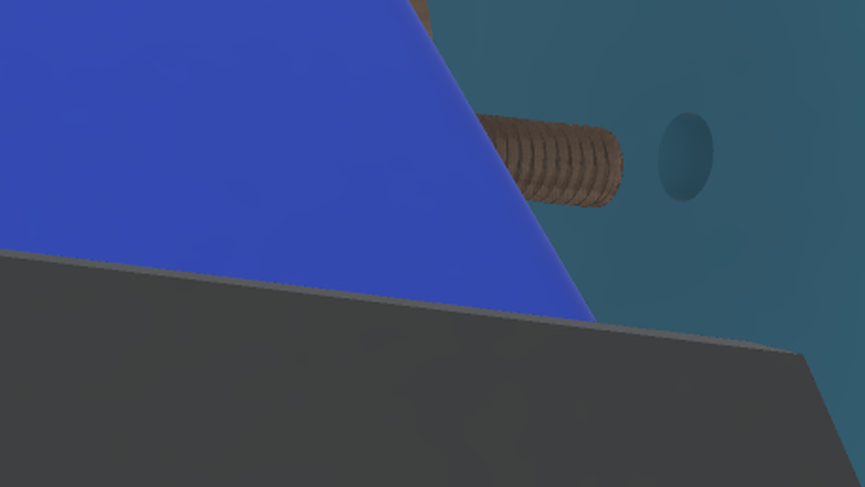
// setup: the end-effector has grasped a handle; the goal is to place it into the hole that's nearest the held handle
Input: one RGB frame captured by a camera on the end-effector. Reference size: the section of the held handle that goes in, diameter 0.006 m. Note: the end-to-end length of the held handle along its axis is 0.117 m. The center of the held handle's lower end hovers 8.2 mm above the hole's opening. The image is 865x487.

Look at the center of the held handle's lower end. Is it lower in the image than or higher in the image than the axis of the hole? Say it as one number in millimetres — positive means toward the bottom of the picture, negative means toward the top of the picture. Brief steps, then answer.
Tip at (600, 168), hole at (684, 156)
Gap along the axis ≈ 8.2 mm
Pushed straight in, it lands at (703, 182)
Its miss has a component of 22.7 px toward the bottom of the picture
Scale that way ≈ 13.53 px/mm
Offset = 22.7 / 13.53 = 1.7 mm
Final answer: 1.7
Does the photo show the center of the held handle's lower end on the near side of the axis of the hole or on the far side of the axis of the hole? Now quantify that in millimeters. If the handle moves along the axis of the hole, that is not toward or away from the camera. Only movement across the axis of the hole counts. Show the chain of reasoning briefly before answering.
Tip at (600, 168), hole at (684, 156)
Gap along the axis ≈ 8.2 mm
Pushed straight in, it lands at (703, 182)
Its miss has a component of 21.9 px to the near side
Scale that way ≈ 8.37 px/mm
Offset = 21.9 / 8.37 = 2.6 mm
Final answer: near side, 2.6 mm
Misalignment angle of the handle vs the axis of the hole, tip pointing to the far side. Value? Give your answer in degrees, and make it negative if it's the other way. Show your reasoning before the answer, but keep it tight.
If it were straight, the handle would be seen about 59° from end-on
It's seen about 57° from end-on
Its rear end leans 59 - 57 = 2° to the near side, so its tip points to the far side
Final answer: 2
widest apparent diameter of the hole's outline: 90 px
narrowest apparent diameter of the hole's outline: 55 px
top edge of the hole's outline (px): (690, 111)
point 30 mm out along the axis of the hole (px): (303, 103)
